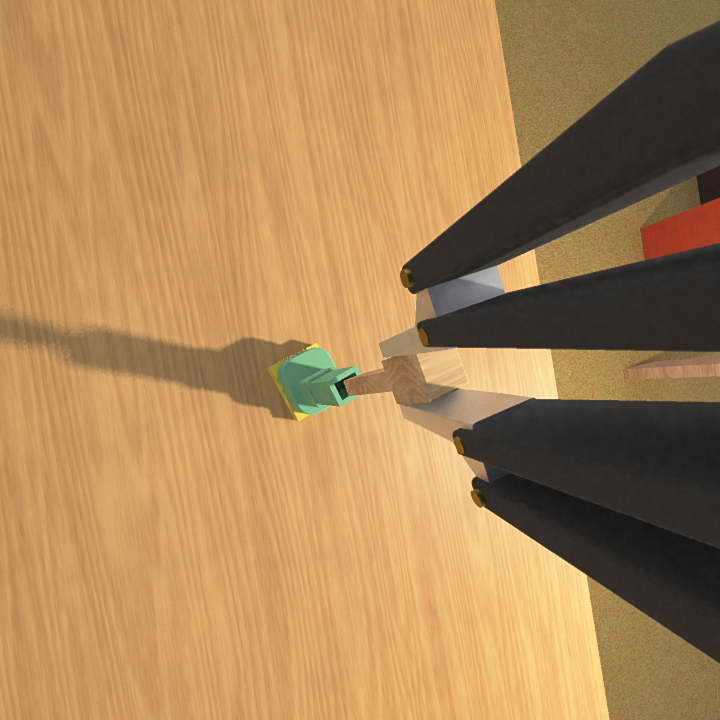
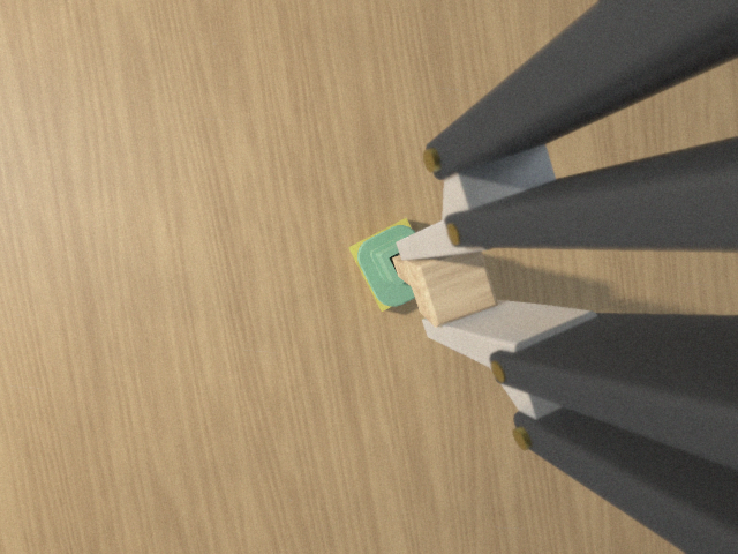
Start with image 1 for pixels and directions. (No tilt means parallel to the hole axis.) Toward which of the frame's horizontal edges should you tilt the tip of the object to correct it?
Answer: Toward the top edge
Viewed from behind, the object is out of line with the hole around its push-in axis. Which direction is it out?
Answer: Clockwise
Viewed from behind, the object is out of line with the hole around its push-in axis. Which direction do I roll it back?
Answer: Counterclockwise
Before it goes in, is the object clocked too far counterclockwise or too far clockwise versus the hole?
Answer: clockwise
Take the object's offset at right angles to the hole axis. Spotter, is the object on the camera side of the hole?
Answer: No
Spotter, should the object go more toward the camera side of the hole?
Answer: Yes
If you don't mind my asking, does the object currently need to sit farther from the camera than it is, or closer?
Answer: closer
